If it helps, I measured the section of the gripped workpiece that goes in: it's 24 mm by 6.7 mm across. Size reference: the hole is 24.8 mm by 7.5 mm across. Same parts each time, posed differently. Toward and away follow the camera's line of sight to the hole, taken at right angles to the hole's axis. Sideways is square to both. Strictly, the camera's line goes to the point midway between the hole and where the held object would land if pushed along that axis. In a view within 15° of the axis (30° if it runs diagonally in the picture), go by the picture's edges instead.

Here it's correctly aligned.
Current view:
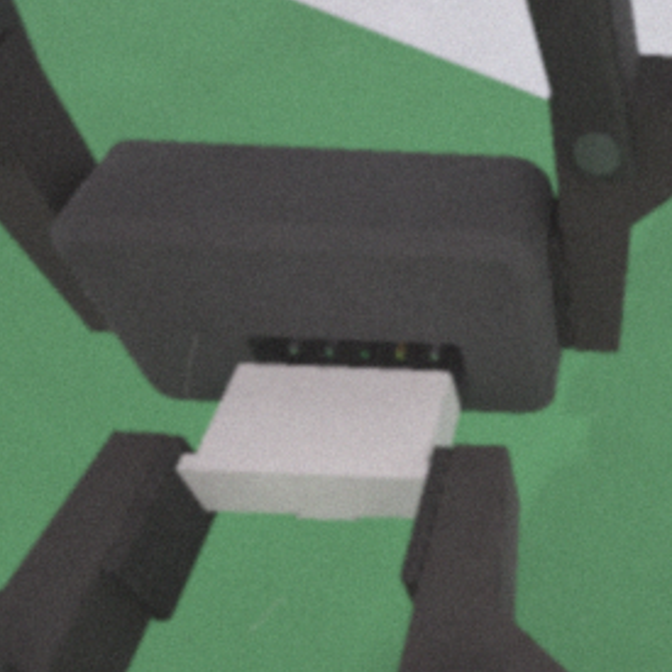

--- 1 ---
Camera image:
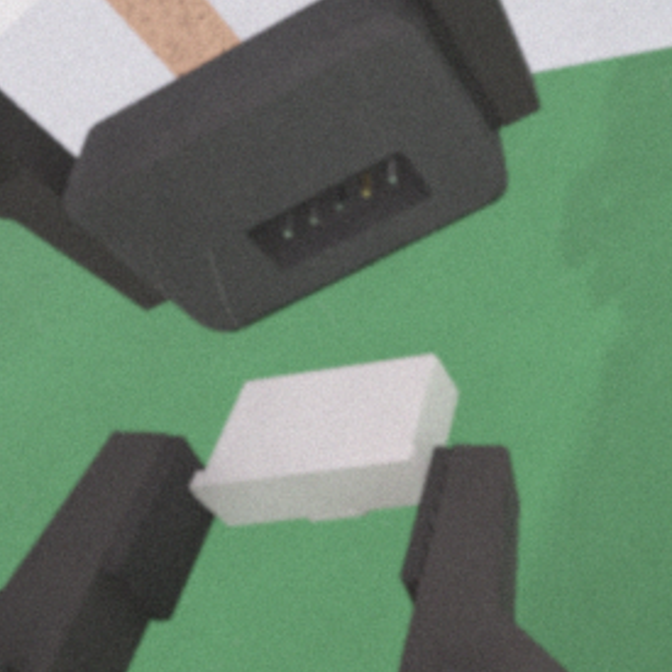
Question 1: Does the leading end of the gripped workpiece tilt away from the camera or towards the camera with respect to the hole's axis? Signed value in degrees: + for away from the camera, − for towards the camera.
-6.1
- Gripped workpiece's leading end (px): [352, 386]

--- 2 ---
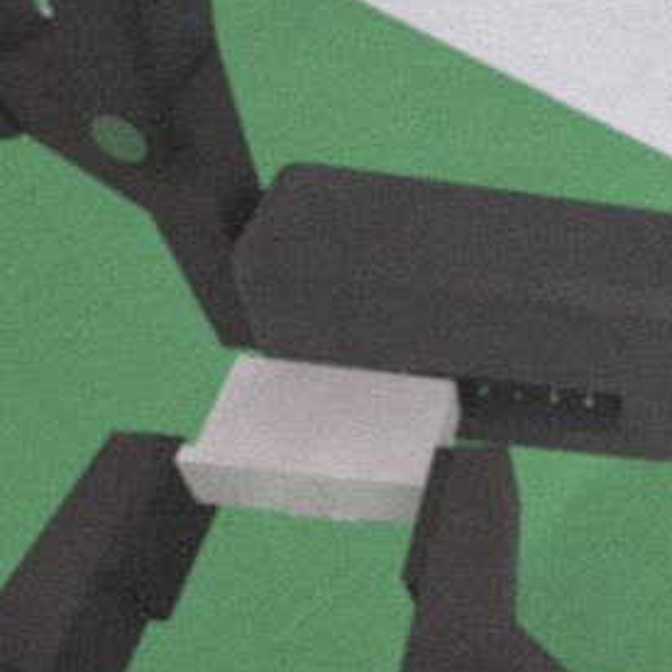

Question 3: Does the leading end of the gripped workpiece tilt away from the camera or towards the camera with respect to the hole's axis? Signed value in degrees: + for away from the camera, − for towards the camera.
0.0
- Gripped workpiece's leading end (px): [352, 386]

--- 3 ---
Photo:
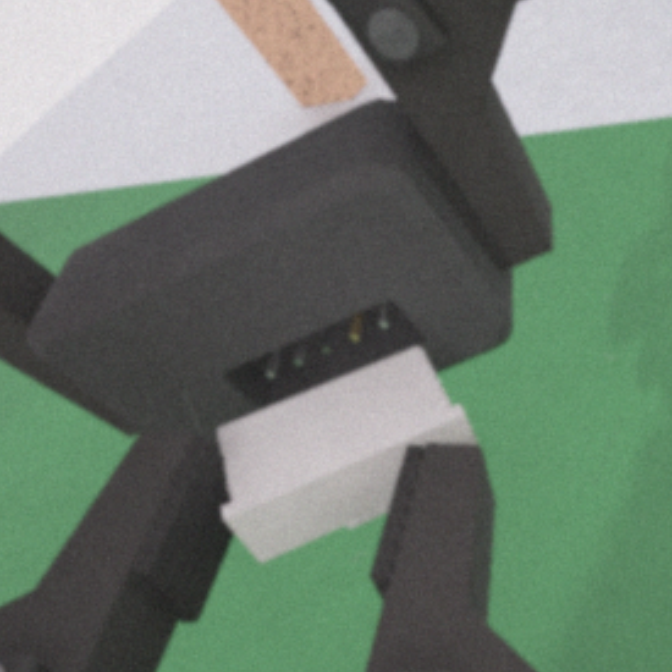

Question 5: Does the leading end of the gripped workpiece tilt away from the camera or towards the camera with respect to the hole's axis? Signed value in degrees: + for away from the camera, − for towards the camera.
14.0
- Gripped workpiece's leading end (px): [333, 406]

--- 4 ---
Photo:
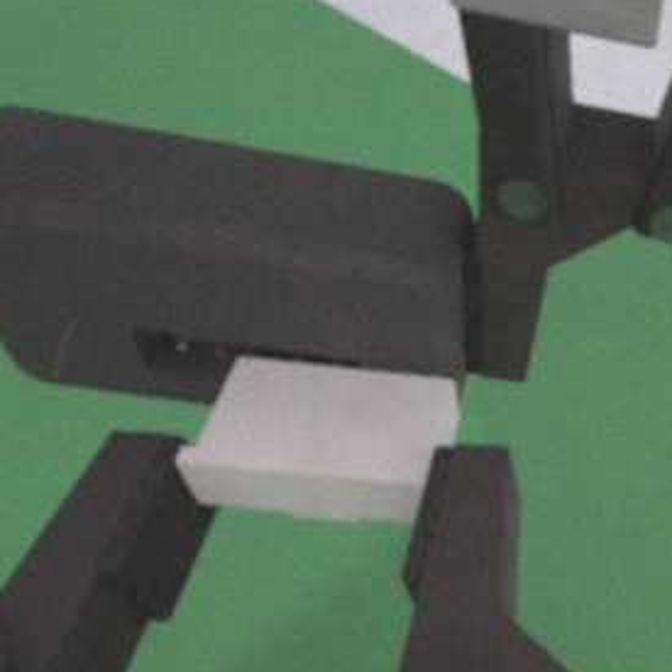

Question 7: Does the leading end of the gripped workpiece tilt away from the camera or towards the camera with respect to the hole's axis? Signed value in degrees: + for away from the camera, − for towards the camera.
0.0
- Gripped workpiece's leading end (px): [352, 386]

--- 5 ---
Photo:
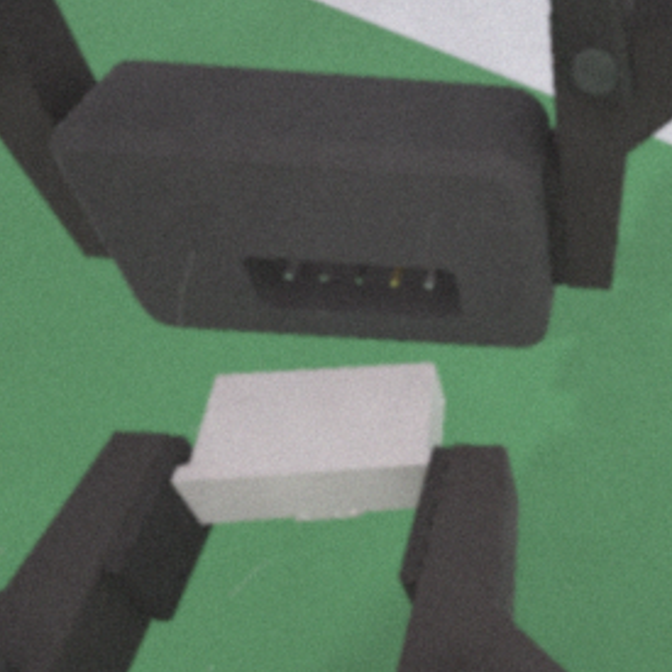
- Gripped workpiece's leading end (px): [334, 388]

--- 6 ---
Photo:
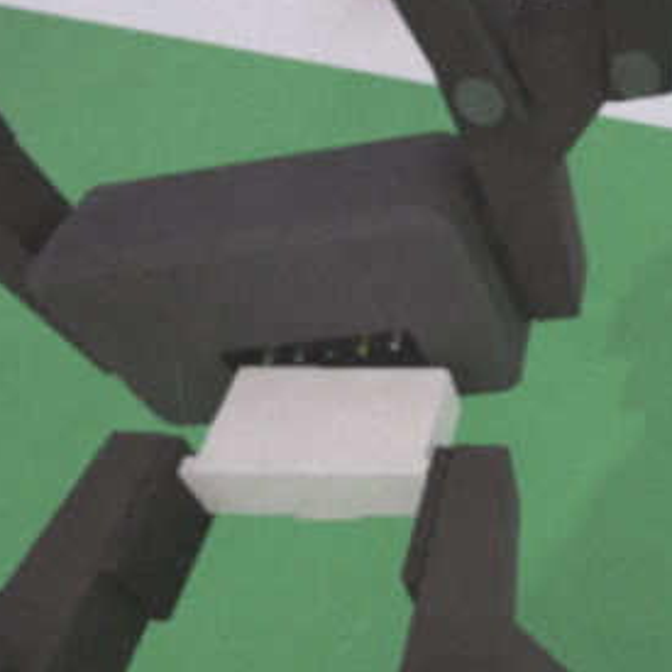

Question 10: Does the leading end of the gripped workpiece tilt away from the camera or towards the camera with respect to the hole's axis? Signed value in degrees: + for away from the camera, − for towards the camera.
0.0
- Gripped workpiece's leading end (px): [352, 387]

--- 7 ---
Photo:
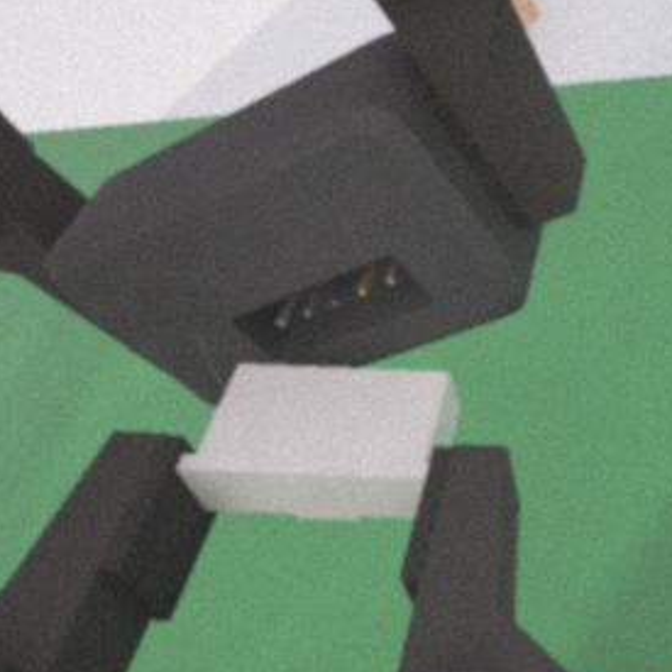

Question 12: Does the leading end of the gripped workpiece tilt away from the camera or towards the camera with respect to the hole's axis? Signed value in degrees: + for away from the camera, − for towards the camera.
1.0
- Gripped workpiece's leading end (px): [352, 386]
